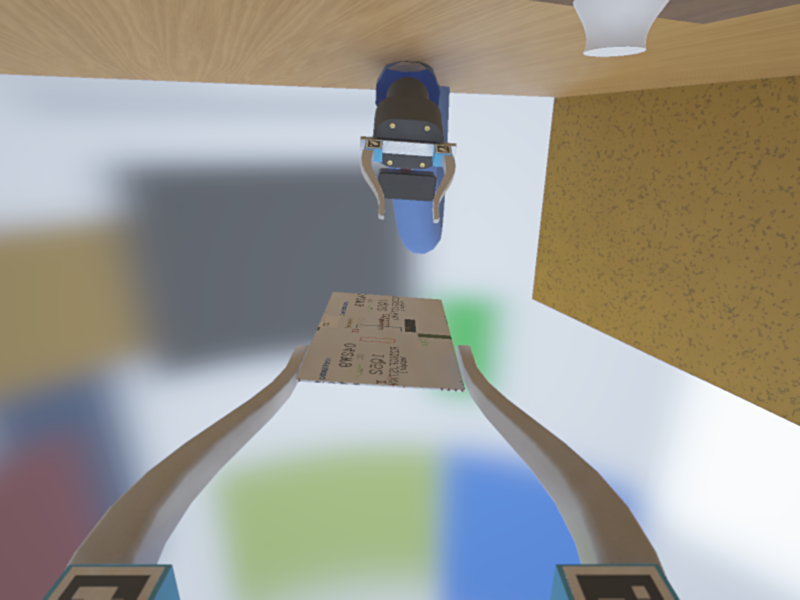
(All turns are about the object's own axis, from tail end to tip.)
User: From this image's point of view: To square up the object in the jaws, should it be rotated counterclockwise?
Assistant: yes

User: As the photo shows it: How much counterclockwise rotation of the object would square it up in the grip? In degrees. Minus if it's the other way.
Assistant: 4.1

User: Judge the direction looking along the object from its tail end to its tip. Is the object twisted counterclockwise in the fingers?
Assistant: no
